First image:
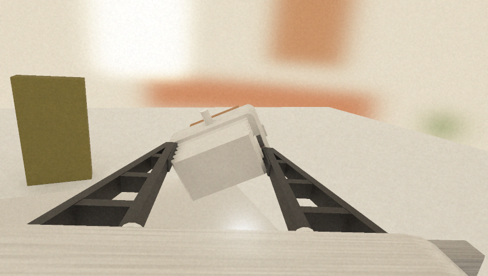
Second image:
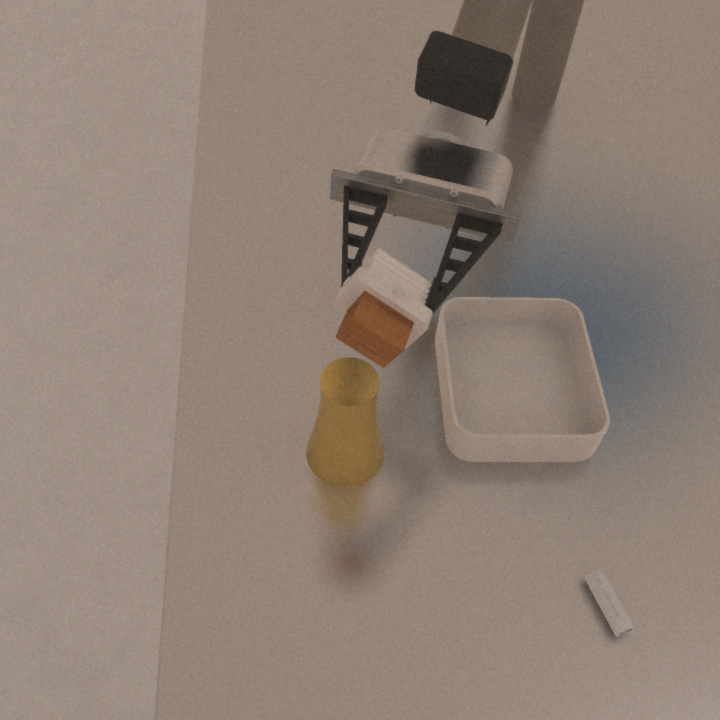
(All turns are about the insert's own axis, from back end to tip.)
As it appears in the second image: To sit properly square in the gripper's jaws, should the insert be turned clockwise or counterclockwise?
counterclockwise

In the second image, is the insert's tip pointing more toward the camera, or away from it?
toward
